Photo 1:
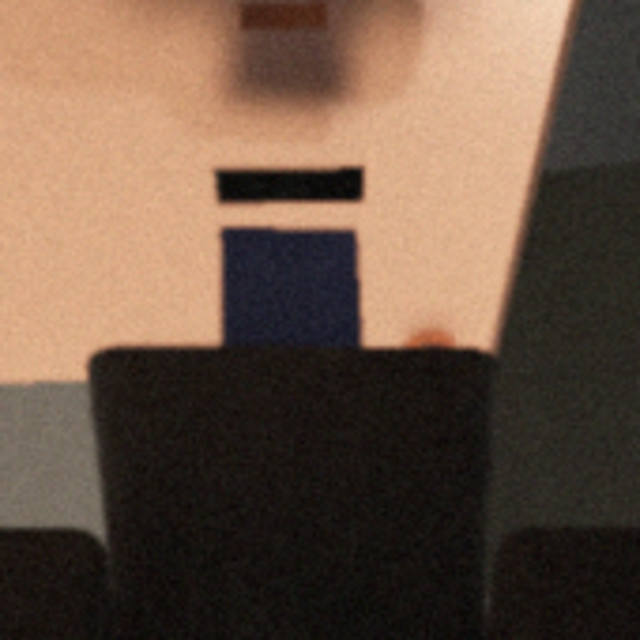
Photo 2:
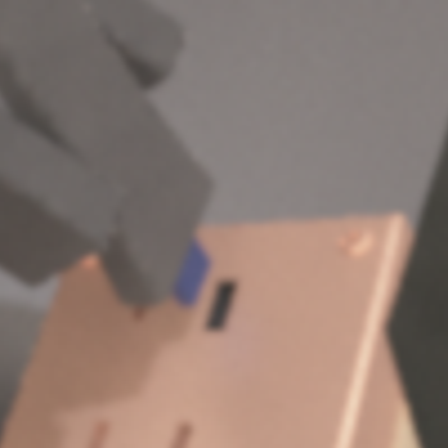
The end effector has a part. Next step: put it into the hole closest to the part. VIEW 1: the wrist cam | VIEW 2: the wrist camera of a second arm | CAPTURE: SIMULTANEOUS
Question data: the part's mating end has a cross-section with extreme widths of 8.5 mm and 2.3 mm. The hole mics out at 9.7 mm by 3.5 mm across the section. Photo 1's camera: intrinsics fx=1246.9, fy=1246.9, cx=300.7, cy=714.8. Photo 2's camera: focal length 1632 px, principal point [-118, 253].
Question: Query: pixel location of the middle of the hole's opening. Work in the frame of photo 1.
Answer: [289, 185]
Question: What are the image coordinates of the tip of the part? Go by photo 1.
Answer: [288, 238]
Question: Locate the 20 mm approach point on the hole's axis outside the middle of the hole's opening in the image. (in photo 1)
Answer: [288, 466]
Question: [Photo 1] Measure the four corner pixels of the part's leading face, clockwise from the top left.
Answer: [222, 226], [354, 227], [351, 250], [223, 249]
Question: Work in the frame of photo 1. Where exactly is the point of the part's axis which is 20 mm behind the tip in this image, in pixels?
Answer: [296, 531]
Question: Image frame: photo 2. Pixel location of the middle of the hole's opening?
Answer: [221, 305]
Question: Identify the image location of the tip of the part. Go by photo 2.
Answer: [196, 285]
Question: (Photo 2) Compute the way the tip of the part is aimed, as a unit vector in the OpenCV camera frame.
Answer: [0.52, 0.63, 0.58]
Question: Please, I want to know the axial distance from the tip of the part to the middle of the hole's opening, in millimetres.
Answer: 5.3 mm
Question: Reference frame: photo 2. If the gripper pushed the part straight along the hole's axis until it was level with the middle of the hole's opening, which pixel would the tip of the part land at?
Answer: [210, 306]
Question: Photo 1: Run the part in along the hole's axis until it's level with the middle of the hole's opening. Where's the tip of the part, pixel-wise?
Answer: [288, 167]
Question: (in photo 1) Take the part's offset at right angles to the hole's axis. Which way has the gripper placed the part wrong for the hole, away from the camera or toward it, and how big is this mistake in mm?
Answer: Toward the camera, 1.7 mm.
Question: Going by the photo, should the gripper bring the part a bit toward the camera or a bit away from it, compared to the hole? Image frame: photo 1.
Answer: A bit away from the camera, 1.7 mm.
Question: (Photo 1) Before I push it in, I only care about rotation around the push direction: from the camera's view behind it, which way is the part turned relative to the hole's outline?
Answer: Clockwise
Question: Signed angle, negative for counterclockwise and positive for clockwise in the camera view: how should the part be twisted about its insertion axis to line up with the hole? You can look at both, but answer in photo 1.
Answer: -4°
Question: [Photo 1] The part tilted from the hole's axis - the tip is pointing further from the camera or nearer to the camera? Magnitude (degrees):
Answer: Further, 1°
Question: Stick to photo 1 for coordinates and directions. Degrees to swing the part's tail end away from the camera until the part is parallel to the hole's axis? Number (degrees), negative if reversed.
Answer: 1
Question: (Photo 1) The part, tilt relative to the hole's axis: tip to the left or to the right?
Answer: Left
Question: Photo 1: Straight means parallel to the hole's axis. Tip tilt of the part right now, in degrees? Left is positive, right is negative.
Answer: +2°
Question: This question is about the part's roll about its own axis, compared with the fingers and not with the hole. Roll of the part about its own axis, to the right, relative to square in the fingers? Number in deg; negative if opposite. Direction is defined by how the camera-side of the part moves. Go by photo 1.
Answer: 3
